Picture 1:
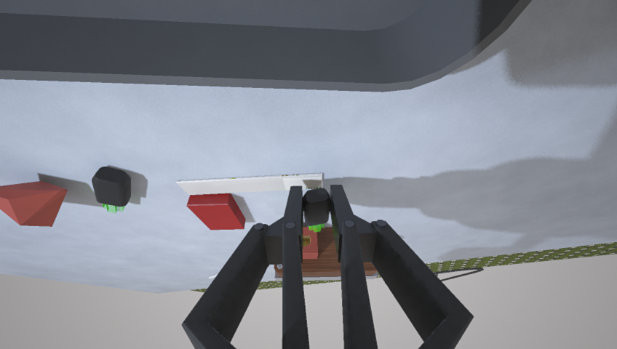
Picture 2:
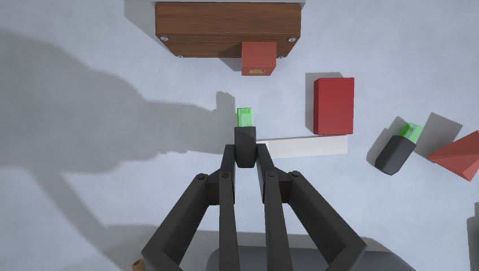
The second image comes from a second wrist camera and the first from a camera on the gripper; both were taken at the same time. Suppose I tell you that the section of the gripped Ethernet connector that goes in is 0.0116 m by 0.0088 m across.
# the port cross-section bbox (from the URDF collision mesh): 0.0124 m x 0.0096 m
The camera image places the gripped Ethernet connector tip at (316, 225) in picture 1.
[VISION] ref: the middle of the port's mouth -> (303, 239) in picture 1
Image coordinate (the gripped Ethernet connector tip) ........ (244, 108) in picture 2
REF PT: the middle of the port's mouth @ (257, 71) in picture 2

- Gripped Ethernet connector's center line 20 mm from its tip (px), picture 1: (316, 214)
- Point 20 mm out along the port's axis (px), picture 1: (303, 231)
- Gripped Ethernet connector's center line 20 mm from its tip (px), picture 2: (245, 132)
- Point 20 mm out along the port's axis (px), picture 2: (256, 97)
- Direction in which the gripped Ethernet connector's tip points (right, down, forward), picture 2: [-0.03, -1.00, -0.06]
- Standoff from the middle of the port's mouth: 29.0 mm
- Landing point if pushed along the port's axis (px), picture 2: (244, 72)
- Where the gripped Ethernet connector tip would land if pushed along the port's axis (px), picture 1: (314, 237)
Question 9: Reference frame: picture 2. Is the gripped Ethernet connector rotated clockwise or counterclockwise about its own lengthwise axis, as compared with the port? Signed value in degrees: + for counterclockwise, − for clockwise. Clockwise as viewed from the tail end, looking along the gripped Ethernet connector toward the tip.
9
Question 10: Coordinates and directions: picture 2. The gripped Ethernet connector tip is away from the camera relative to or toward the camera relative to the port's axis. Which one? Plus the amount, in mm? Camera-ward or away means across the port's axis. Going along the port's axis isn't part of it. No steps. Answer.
1.0 mm away
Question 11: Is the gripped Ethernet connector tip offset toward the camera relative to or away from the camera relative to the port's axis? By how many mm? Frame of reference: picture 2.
1.0 mm away
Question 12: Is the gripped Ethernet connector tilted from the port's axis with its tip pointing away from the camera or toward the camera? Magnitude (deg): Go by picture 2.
0 deg
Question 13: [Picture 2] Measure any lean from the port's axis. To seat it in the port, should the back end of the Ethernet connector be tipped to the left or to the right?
left
